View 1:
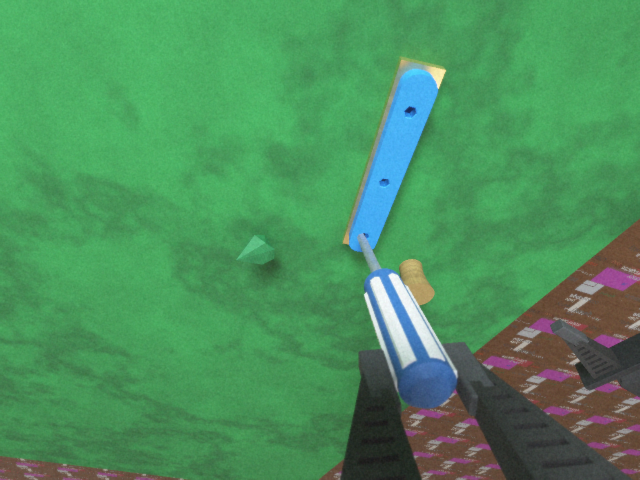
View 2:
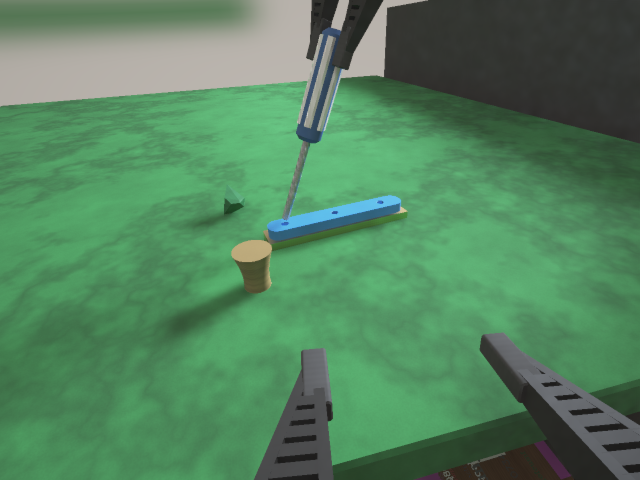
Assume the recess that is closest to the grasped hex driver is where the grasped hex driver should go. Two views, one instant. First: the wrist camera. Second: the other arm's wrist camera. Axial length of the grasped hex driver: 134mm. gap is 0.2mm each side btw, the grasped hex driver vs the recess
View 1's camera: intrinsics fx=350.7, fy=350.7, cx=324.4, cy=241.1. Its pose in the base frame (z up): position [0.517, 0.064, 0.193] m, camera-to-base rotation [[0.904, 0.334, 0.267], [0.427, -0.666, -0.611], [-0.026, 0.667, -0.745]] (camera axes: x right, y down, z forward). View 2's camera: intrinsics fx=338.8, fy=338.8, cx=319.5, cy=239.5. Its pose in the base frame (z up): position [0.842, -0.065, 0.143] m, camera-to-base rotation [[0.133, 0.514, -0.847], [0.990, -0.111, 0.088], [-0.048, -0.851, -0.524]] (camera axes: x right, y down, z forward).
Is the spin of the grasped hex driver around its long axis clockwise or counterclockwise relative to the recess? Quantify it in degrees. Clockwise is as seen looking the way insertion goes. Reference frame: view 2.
Unclear from this view: somewhere between 3° clockwise and 29° counterclockwise. A closer look or another angle would help.
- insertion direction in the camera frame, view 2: [0.05, 0.85, 0.52]
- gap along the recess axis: 2.5 mm

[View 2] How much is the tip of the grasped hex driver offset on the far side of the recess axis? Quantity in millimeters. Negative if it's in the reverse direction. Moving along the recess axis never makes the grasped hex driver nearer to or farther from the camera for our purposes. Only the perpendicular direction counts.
3.1

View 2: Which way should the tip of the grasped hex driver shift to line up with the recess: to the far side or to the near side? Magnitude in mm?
near side, 3.1 mm
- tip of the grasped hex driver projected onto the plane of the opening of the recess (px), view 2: [285, 221]
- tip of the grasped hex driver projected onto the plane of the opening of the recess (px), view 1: [360, 234]
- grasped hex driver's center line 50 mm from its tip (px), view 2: [302, 158]
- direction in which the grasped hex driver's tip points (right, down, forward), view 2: [-0.29, 0.87, 0.40]
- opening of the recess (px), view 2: [285, 223]

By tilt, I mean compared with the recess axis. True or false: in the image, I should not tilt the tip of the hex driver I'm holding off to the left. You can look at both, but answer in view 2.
True
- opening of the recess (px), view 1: [364, 236]
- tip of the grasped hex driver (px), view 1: [361, 237]

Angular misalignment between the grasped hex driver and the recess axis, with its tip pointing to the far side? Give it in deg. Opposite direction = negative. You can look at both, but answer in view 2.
-4

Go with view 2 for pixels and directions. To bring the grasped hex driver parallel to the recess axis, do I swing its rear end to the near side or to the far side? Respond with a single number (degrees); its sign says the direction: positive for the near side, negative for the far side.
4
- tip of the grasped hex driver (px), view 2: [285, 219]
